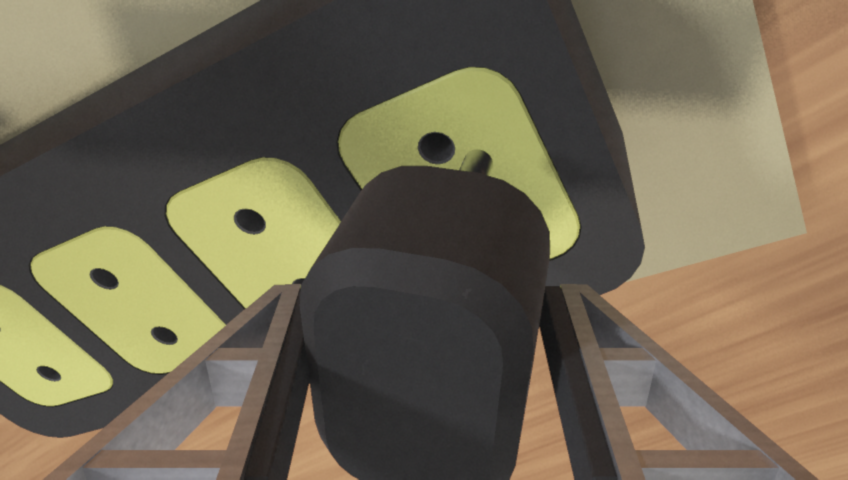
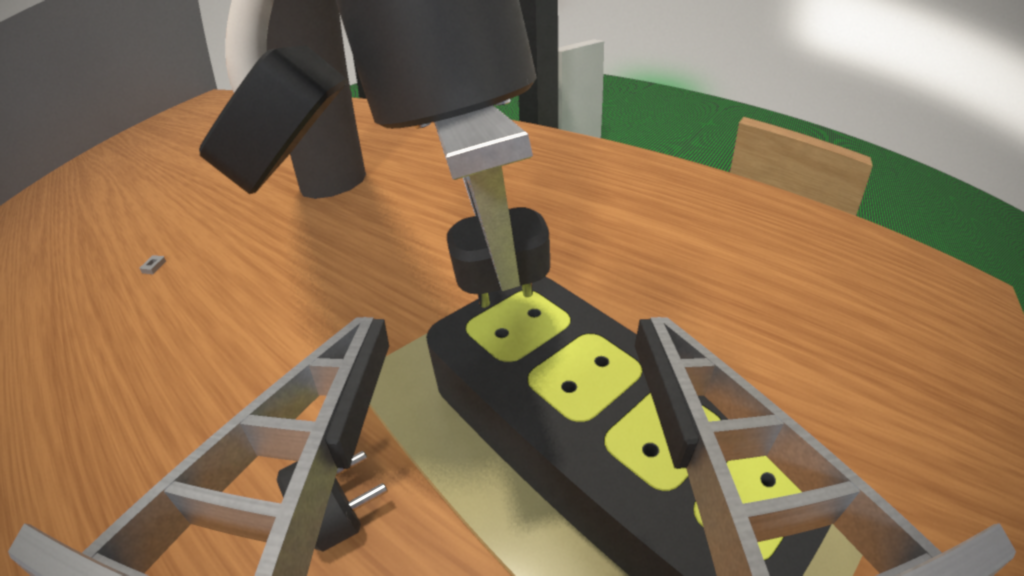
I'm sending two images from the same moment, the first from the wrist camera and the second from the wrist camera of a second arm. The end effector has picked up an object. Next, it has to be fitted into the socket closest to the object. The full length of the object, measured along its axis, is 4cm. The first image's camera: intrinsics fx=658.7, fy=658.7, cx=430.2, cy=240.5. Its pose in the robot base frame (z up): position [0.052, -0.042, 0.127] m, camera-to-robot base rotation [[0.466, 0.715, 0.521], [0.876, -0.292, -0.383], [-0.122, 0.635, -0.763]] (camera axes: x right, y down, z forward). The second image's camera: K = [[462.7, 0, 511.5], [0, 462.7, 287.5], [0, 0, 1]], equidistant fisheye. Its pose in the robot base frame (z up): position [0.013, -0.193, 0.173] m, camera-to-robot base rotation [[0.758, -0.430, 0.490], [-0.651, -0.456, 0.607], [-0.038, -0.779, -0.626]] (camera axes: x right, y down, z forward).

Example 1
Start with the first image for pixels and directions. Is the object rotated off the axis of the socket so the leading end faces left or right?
Right

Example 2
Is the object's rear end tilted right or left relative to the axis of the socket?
Left

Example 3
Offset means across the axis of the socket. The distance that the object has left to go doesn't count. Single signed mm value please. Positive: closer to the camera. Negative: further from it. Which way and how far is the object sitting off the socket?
4.4

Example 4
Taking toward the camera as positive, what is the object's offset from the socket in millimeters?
4.4 mm

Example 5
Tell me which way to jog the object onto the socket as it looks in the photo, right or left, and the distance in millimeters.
Left, 2.8 millimeters

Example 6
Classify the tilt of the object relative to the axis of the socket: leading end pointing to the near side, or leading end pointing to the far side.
Far side

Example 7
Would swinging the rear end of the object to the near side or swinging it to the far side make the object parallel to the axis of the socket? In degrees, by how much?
Far side, 4°

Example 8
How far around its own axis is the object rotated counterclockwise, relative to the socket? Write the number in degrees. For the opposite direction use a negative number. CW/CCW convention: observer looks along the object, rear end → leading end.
-28
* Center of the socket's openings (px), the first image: (461, 191)
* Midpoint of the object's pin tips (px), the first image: (475, 214)
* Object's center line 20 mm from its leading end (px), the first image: (446, 294)
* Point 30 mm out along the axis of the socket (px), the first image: (443, 315)
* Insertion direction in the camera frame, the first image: [0.12, -0.64, 0.76]
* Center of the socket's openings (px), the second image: (518, 322)
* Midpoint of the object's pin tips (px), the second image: (506, 299)
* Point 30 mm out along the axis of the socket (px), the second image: (516, 267)
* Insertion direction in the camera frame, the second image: [0.04, 0.78, 0.63]
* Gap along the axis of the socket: 11.9 mm
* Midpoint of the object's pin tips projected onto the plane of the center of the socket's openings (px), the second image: (507, 319)
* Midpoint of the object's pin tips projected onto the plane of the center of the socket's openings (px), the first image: (480, 172)

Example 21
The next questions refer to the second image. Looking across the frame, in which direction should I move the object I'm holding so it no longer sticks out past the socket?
To the right.

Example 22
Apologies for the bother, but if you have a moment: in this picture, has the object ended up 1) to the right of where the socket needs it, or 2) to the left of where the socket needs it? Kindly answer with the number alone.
2
